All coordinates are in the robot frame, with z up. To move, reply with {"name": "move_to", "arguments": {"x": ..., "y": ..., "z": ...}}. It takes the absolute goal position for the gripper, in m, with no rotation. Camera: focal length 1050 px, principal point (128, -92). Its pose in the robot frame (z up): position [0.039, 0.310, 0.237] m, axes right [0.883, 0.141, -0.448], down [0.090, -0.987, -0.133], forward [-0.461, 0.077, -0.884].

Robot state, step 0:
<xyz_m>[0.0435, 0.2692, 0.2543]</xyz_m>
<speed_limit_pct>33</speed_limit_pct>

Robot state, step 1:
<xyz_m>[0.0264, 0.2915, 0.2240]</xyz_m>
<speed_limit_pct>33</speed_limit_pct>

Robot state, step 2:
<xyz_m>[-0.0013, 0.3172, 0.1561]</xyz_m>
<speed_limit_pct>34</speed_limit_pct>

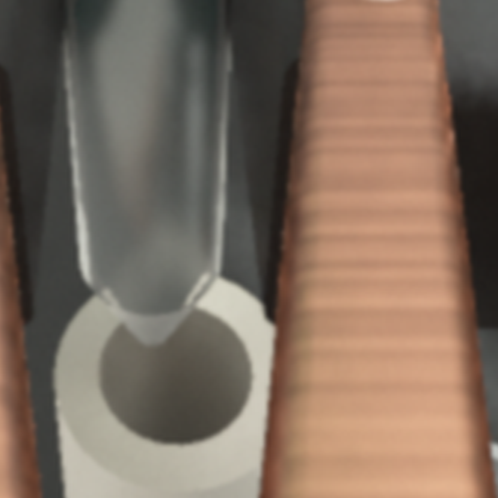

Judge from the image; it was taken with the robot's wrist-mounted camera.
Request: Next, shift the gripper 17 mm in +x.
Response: {"name": "move_to", "arguments": {"x": 0.0157, "y": 0.3172, "z": 0.1561}}
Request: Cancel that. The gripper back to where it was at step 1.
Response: {"name": "move_to", "arguments": {"x": 0.0264, "y": 0.2915, "z": 0.2240}}
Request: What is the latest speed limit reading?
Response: 34%
